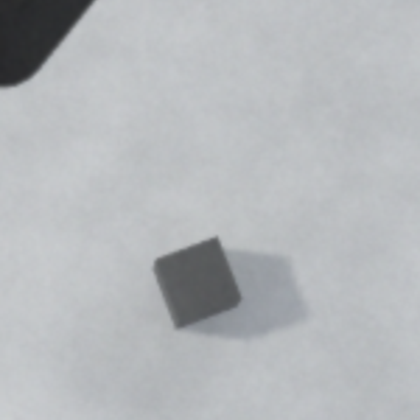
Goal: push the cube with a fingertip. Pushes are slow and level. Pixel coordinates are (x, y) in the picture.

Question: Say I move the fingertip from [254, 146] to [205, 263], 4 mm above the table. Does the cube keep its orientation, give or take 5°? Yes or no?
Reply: Yes
